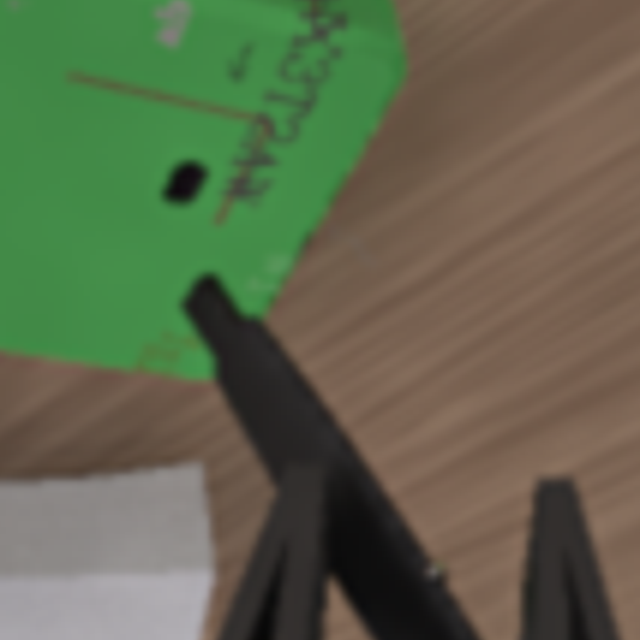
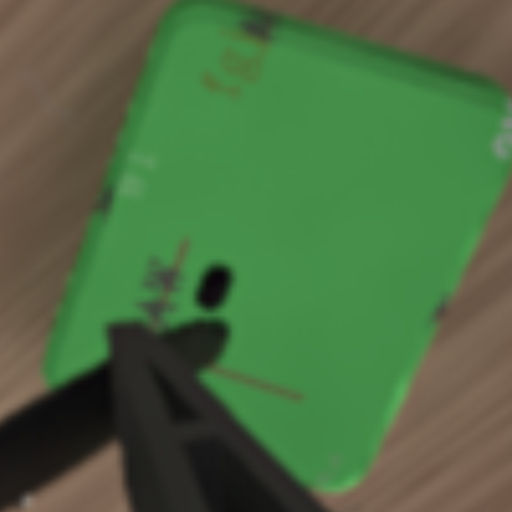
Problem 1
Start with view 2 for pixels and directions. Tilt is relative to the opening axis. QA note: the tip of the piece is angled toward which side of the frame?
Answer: Right

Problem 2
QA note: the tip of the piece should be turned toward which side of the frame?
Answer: Left

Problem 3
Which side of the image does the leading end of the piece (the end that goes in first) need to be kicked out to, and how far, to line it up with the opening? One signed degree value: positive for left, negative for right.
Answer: 24°

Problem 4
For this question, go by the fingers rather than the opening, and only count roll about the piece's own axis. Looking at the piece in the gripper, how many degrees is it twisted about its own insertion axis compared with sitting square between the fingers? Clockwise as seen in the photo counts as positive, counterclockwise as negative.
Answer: 31°

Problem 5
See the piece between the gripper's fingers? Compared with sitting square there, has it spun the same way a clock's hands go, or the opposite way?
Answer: It has spun the same way as a clock's hands, by 31°.

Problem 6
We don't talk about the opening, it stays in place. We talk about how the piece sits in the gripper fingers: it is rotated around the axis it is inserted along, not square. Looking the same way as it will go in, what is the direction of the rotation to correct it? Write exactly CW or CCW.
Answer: CCW

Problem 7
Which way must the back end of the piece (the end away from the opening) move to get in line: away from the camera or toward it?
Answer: Away from the camera
